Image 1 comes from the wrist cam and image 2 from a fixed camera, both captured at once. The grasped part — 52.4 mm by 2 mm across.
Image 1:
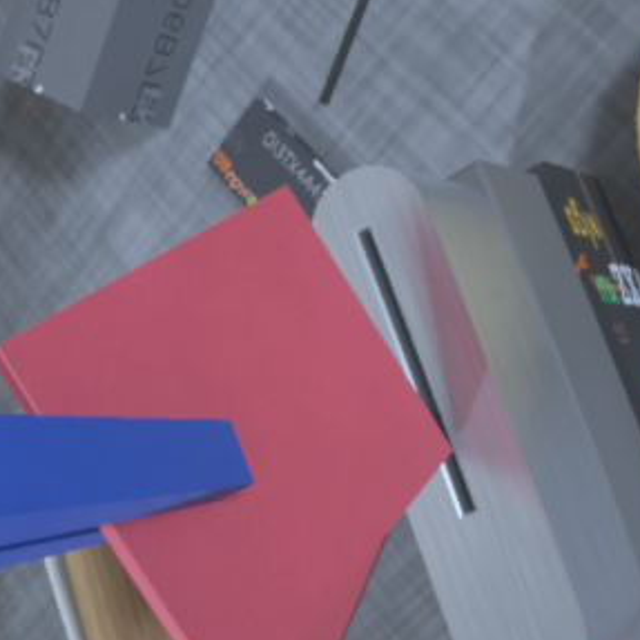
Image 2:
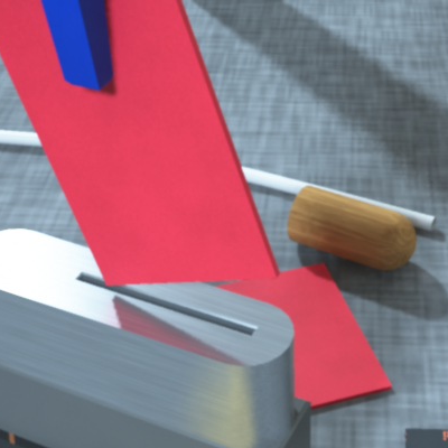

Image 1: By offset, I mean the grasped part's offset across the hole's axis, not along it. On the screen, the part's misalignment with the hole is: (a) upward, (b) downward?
(a) upward
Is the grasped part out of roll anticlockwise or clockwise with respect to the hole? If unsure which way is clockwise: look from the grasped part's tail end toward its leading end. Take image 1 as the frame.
Anticlockwise
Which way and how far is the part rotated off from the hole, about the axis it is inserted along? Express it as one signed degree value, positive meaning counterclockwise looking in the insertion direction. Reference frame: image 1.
+2°
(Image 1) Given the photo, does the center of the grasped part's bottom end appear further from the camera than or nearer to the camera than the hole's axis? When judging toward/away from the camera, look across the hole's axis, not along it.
Further
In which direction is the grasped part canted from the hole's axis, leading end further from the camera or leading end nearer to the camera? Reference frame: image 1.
Further
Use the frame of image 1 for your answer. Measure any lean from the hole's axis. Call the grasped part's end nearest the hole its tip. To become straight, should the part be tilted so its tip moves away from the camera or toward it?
It should be tilted so its tip moves toward the camera.
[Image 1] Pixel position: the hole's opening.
(414, 368)
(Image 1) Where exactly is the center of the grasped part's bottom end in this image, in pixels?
(367, 320)
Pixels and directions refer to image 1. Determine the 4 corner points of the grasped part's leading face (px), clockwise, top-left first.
(279, 191), (288, 185), (452, 448), (443, 453)
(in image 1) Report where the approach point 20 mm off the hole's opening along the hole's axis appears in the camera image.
(357, 371)
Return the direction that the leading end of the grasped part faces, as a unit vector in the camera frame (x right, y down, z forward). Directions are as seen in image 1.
[0.46, -0.32, 0.83]
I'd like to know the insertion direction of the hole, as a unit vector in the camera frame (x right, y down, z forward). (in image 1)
[0.57, 0.01, 0.82]
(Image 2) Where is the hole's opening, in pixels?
(163, 302)
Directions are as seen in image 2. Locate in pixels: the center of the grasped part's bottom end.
(189, 280)
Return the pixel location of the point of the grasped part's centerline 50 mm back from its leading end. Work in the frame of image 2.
(114, 99)
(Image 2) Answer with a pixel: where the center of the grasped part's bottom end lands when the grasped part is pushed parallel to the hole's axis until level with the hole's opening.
(192, 312)
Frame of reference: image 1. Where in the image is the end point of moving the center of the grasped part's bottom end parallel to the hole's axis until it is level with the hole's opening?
(397, 321)
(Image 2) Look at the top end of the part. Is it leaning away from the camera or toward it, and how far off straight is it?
Away from the camera, 14 degrees
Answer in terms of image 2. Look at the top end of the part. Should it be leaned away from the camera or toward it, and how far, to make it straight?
Toward the camera, 14 degrees
